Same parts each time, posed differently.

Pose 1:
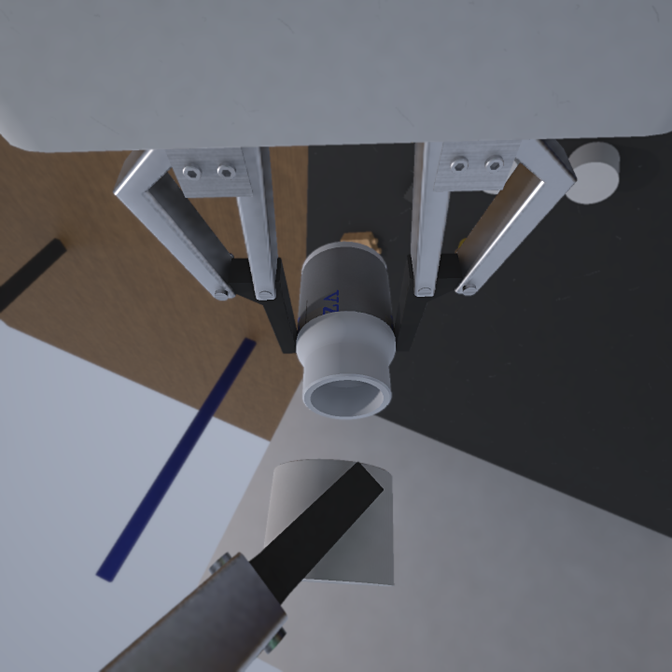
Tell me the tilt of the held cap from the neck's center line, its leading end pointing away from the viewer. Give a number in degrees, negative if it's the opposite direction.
-7
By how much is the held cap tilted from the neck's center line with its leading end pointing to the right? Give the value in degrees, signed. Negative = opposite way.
3
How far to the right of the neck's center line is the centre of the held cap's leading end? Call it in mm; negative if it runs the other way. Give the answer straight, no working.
-5.3
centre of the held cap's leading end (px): (333, 475)

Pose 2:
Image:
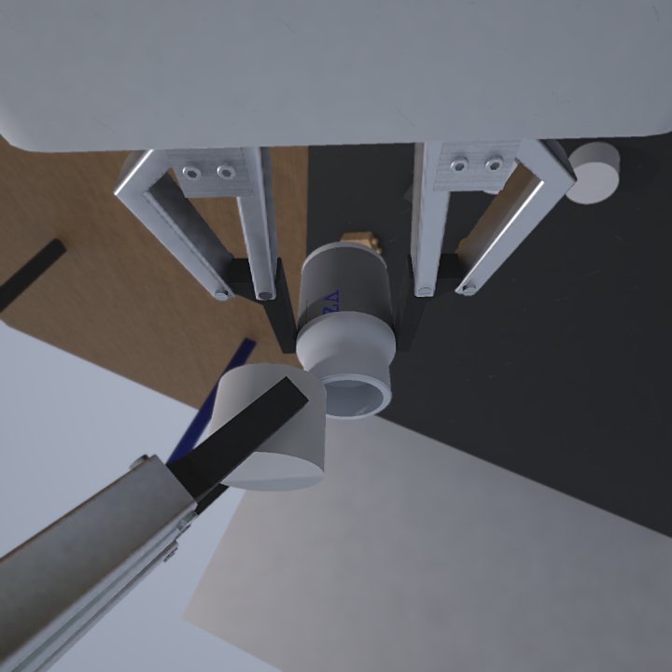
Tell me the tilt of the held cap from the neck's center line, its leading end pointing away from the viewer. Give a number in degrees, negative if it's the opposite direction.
-2
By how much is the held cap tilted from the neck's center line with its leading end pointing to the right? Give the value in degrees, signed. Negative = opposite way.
1
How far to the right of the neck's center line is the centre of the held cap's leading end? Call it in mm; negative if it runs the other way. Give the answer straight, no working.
-28.8
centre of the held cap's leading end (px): (273, 390)
